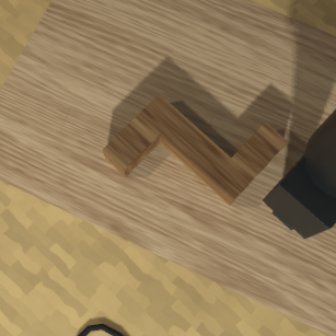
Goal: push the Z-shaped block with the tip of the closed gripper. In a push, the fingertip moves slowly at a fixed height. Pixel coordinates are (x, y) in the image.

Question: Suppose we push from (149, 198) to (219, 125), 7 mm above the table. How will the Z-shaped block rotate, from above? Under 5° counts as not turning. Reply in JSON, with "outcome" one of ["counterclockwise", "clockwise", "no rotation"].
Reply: {"outcome": "no rotation"}
